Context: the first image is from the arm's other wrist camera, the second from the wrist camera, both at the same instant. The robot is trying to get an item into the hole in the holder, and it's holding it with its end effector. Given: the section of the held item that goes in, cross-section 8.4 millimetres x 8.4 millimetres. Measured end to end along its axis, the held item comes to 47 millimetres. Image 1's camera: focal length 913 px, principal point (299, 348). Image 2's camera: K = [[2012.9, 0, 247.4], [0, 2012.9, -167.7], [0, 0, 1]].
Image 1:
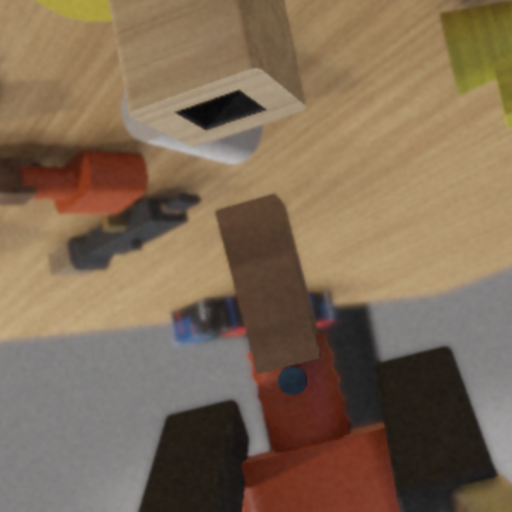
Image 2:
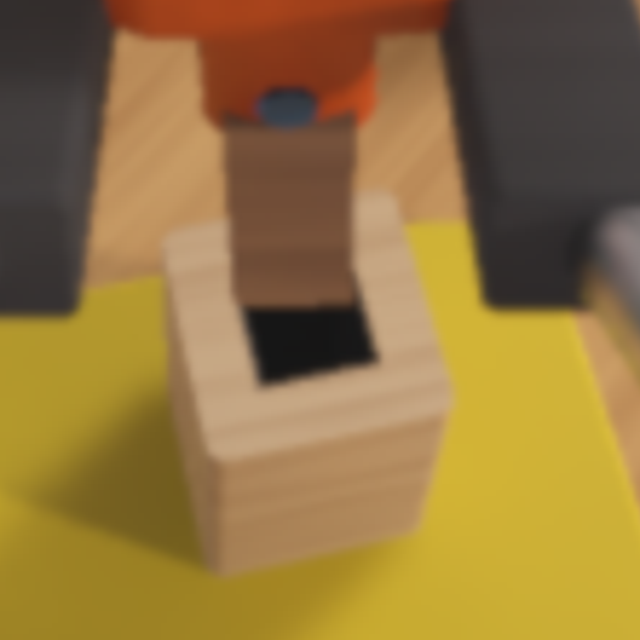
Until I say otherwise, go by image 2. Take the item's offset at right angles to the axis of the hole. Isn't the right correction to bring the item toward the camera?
No
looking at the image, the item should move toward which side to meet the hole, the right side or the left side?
the right side
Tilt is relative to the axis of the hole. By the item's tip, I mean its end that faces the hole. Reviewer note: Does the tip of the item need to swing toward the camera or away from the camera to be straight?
The tip needs to swing 4.9° away from the camera.
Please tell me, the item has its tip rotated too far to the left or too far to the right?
Too far to the right.
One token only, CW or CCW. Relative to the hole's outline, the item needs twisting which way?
CCW
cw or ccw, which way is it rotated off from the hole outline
cw
